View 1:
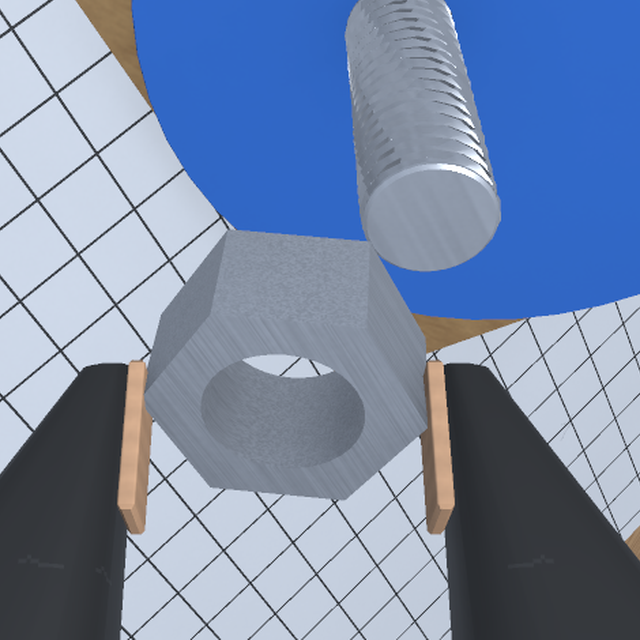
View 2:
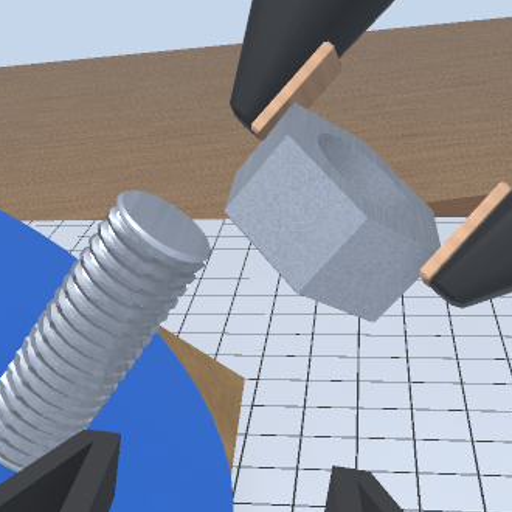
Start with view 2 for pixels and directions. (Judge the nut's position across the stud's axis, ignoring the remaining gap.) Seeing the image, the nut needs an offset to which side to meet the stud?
The left

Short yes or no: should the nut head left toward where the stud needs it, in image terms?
Yes

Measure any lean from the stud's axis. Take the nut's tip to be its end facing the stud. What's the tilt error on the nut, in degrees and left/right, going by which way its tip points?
4° left

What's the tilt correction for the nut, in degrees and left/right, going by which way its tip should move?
4° right

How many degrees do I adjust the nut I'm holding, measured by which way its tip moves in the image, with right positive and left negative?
4°

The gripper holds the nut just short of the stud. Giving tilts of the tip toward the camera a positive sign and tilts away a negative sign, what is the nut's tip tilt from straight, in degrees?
-3°

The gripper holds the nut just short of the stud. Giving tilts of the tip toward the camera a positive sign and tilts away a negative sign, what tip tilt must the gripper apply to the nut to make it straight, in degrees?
+3°
